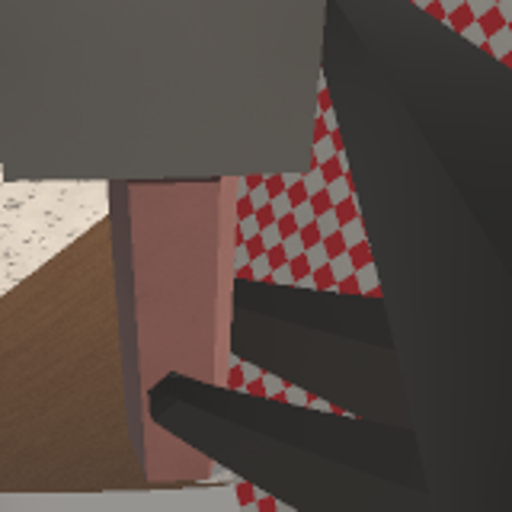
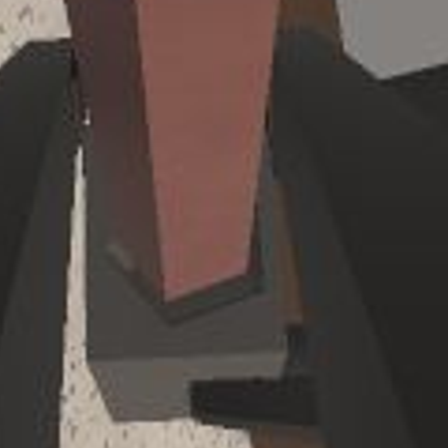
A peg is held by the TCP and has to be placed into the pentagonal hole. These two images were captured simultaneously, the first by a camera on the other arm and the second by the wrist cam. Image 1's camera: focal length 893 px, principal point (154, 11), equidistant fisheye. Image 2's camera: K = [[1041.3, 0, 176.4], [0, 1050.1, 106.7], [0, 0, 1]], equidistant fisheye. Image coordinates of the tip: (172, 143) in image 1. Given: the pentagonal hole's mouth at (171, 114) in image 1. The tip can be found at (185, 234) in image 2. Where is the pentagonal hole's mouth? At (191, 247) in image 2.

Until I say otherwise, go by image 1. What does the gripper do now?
It's lined up and straight, so guide it straight in.

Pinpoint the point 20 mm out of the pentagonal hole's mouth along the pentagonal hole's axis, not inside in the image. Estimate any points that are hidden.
(172, 186)

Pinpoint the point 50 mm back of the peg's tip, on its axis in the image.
(174, 297)

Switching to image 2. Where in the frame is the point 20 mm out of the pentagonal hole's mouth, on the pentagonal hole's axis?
(190, 214)

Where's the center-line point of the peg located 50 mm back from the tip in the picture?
(181, 134)

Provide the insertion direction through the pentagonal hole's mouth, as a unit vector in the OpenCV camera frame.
[0.02, 0.46, 0.89]

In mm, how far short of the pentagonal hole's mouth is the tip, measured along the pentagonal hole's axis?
8.7 mm

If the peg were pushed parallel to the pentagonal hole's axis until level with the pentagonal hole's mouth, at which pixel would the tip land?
(185, 248)

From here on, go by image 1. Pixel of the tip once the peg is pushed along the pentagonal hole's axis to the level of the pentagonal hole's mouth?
(171, 111)
